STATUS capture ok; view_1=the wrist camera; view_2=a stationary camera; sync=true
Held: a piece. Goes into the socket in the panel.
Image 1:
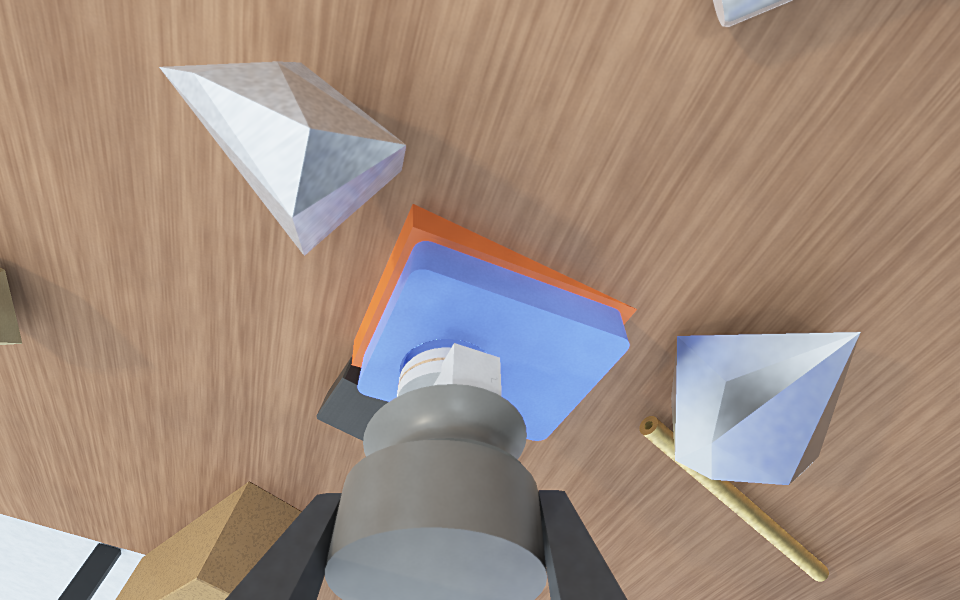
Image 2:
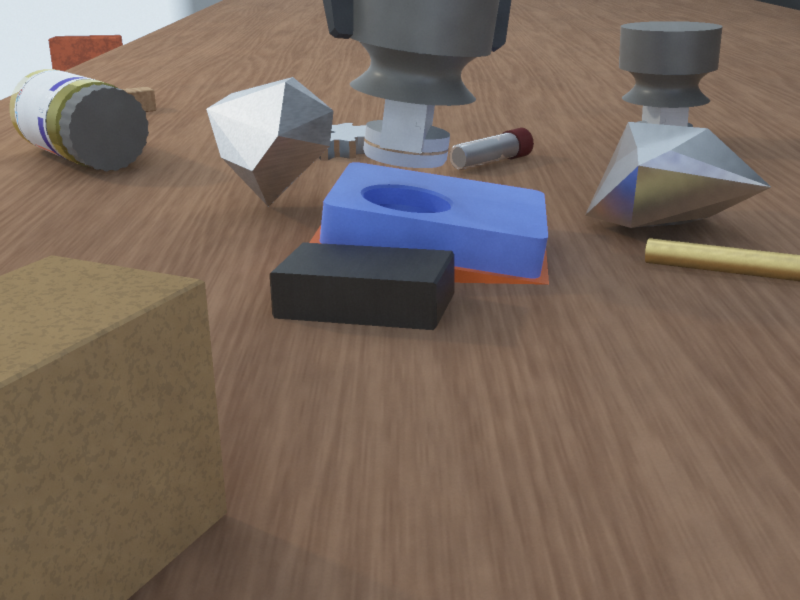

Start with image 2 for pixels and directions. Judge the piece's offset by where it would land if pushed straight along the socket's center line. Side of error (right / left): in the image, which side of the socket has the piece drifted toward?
Left

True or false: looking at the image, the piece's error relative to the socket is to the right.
False

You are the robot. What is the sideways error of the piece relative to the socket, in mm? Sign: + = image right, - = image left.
-2.9 mm

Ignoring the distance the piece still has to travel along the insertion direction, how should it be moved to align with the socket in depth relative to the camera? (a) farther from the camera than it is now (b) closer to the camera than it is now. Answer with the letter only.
b

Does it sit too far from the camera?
Yes.

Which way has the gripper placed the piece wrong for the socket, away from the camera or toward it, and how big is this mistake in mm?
Away from the camera, 9.8 mm.
